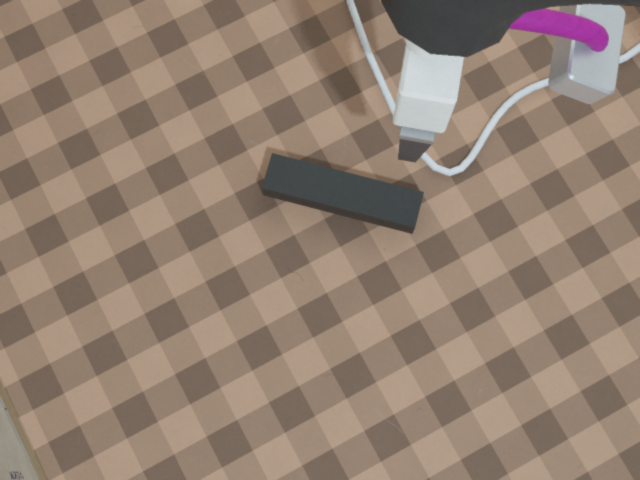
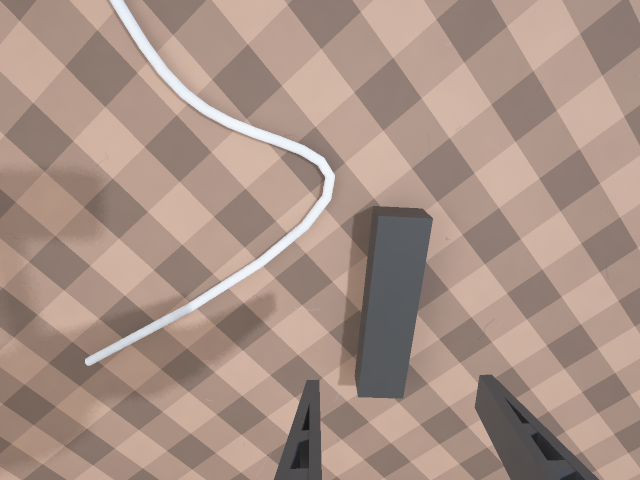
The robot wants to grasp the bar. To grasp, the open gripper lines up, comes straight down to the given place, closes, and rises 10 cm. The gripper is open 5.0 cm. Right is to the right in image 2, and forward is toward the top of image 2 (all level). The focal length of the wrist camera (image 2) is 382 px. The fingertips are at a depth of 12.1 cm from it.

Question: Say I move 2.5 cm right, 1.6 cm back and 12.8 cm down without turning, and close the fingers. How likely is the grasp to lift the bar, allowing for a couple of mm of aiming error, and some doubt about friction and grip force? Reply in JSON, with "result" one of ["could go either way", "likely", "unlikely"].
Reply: {"result": "likely"}

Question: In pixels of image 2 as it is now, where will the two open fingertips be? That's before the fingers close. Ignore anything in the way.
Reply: [354, 272] and [431, 270]
